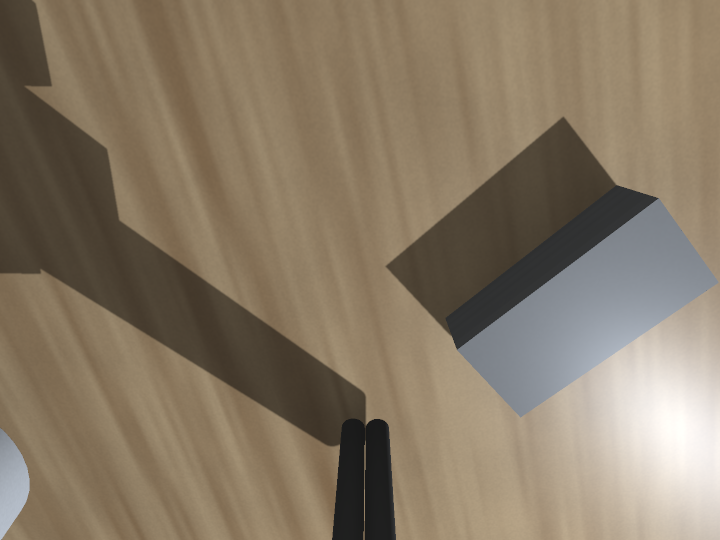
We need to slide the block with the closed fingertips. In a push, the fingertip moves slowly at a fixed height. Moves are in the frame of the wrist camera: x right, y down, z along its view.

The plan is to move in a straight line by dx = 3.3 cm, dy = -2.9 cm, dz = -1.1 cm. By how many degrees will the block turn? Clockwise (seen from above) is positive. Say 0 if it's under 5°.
0
